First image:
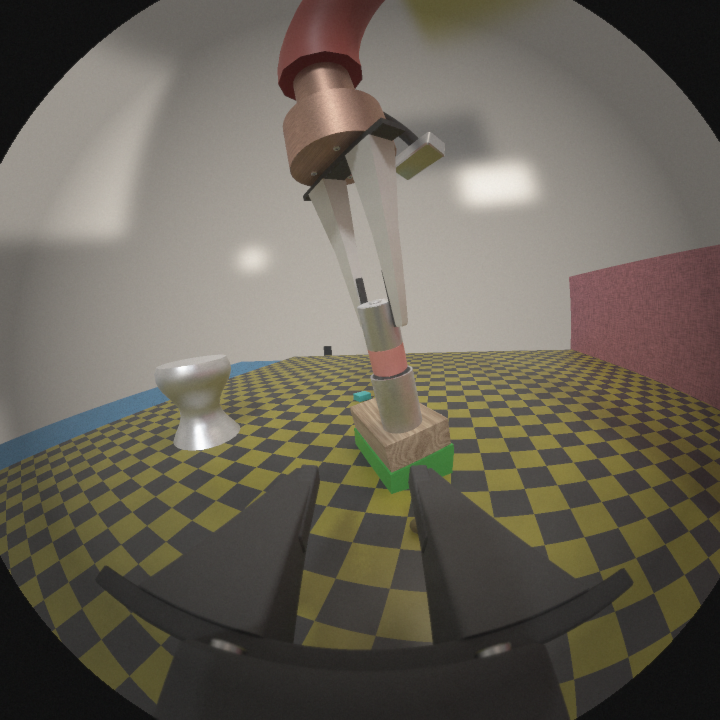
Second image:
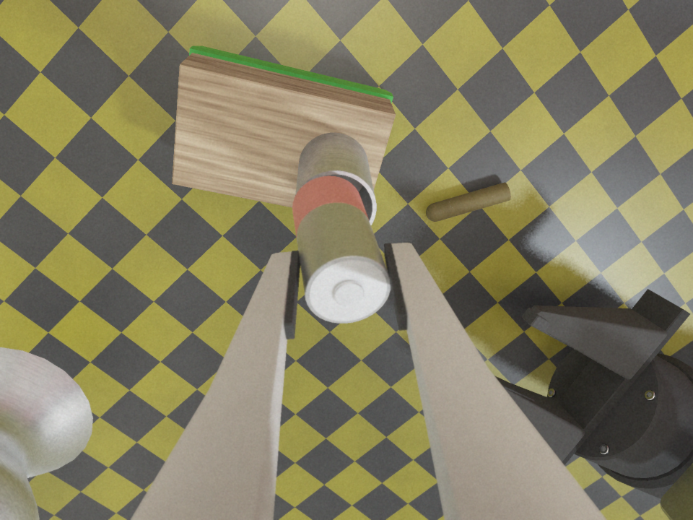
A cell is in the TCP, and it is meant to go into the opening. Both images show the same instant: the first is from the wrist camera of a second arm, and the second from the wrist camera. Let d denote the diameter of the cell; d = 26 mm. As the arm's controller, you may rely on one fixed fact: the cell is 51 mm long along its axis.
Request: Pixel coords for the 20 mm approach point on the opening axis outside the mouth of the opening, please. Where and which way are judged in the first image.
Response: [385, 346]
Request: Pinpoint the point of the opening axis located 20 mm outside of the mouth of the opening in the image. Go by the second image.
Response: [336, 235]
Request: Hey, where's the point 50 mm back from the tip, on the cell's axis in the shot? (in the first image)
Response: [375, 302]
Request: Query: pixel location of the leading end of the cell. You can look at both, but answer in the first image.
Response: [390, 368]
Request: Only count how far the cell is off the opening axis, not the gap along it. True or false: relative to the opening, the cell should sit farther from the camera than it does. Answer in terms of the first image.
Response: False
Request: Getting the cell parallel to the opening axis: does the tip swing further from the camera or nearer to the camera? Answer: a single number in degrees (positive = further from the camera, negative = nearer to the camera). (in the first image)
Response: -8
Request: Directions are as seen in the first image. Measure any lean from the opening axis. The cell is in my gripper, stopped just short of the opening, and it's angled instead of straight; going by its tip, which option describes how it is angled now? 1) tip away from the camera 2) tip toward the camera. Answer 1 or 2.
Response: 1
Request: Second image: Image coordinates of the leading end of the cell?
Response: [327, 206]
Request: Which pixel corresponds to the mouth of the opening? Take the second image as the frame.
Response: [335, 209]
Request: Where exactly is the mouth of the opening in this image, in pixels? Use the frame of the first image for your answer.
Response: [391, 372]
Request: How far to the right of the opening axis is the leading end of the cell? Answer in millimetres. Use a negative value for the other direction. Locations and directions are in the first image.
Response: -0.2
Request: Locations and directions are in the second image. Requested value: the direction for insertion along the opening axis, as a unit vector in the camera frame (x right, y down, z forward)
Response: [-0.04, -0.54, 0.84]
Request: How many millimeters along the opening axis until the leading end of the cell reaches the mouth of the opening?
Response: 1.8 mm
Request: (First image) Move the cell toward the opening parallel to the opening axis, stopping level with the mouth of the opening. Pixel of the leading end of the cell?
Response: [390, 371]
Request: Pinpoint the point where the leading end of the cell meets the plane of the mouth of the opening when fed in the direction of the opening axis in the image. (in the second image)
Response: [326, 204]
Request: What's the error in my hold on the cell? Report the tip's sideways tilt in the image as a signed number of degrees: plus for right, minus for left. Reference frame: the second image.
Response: -7°
